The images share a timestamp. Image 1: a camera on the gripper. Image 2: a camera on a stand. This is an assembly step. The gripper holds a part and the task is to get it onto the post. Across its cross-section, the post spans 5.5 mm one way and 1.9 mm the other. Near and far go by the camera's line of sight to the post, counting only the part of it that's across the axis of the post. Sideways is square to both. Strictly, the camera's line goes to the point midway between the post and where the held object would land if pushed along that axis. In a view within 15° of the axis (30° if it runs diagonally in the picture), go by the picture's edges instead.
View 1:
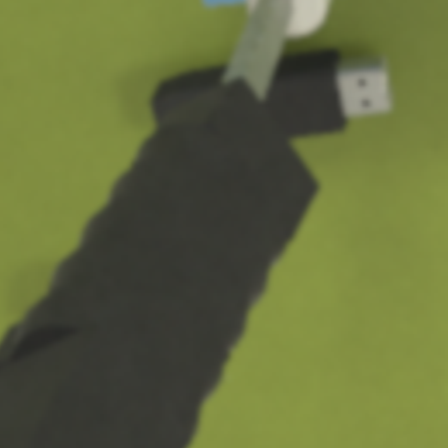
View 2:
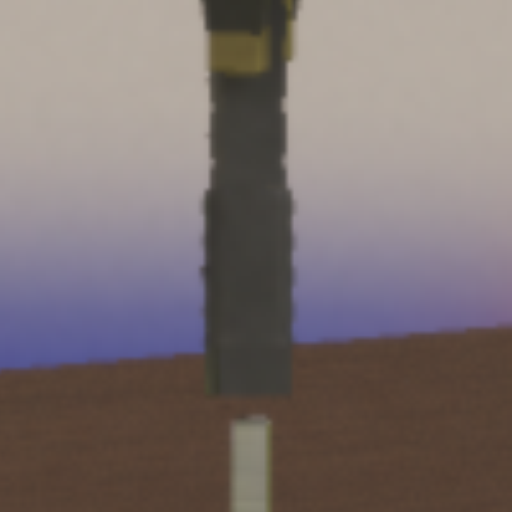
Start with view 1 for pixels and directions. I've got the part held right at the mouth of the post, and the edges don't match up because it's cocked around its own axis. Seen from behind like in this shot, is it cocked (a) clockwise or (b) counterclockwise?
b

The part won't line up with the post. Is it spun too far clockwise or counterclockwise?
It's spun 26° too far counterclockwise.

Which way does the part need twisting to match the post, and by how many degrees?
Clockwise, 26°

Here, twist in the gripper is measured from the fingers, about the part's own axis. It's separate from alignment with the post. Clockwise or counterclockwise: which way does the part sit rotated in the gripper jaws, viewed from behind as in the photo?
Counterclockwise

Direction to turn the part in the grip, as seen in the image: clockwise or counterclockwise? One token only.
clockwise

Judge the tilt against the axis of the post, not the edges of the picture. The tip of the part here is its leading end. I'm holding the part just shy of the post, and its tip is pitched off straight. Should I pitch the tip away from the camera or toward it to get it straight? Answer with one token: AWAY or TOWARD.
AWAY

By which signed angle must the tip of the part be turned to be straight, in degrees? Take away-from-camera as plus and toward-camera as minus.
+7°

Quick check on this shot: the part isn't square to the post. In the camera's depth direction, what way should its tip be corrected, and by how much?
Away from the camera, 7°

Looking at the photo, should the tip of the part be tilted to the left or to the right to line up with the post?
To the left.

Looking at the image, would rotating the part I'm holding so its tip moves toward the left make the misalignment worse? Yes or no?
No

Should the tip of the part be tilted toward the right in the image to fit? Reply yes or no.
no

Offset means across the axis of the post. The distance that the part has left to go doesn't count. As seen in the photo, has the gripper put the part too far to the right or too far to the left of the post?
It has put it too far to the right.
